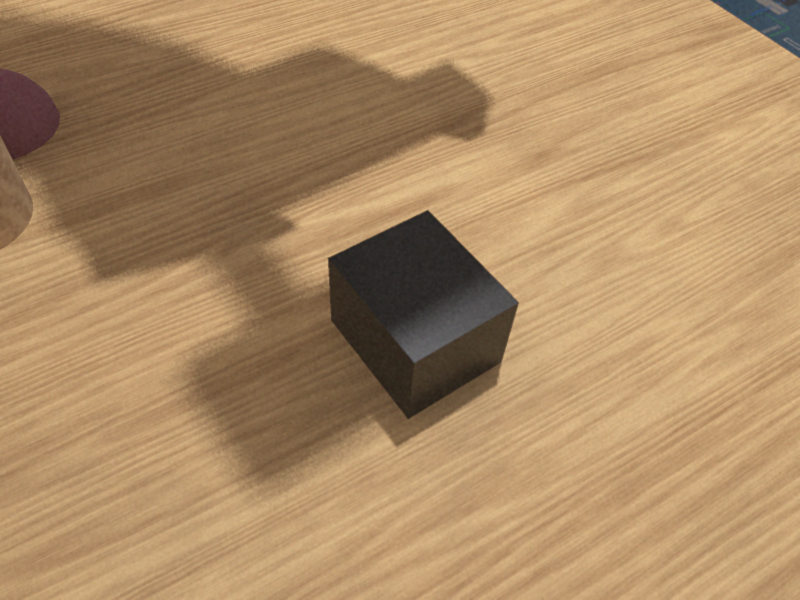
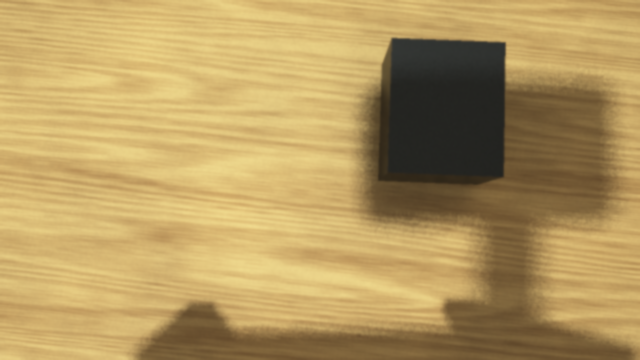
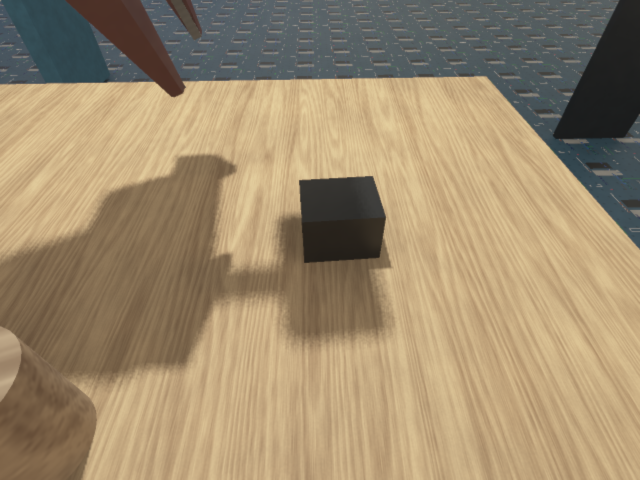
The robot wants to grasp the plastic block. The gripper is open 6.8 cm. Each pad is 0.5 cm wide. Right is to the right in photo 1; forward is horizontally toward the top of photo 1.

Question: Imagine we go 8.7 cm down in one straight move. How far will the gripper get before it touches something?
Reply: About 8.1 cm
